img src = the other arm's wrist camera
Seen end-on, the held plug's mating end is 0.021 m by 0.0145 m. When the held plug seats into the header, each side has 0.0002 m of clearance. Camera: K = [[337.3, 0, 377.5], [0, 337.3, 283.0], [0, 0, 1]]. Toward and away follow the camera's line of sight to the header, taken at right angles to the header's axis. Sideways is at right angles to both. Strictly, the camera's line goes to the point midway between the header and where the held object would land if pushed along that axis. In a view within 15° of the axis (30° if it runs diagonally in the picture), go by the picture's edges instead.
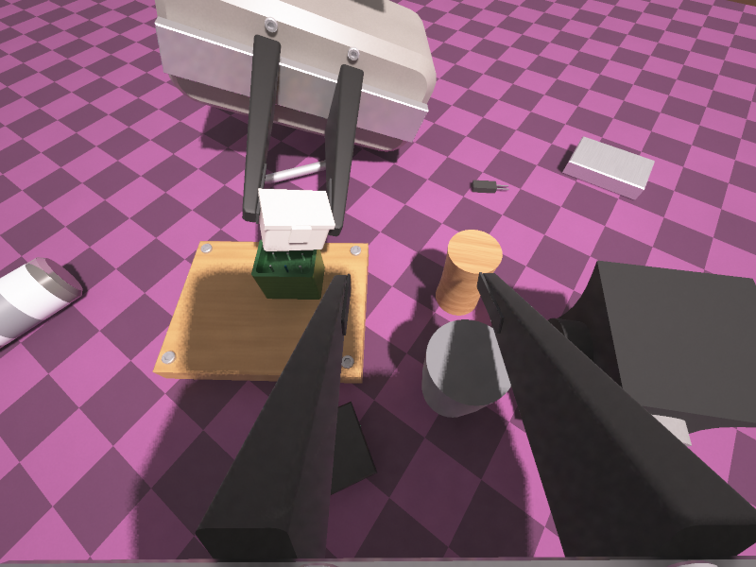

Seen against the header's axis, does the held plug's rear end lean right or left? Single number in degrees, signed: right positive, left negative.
19
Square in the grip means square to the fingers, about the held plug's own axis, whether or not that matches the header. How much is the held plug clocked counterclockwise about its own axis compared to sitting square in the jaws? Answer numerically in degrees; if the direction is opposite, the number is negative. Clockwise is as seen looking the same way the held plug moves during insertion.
13
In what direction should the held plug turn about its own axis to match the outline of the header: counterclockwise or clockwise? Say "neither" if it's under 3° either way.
clockwise
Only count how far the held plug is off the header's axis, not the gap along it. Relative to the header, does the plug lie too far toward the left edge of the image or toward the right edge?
It lies too far toward the right edge.
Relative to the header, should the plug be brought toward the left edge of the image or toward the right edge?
It should be brought toward the left edge.
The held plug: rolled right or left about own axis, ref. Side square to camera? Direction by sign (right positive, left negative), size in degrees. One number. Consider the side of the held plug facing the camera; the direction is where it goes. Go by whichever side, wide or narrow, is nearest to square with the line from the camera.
19
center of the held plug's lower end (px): x=291, y=234
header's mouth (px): x=285, y=257
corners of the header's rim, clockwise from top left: x=262, y=242, x=314, y=242, x=309, y=273, x=255, y=273
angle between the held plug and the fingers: 90°
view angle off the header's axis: 38°
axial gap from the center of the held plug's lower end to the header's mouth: 14.6 mm
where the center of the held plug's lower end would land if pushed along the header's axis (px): x=300, y=257
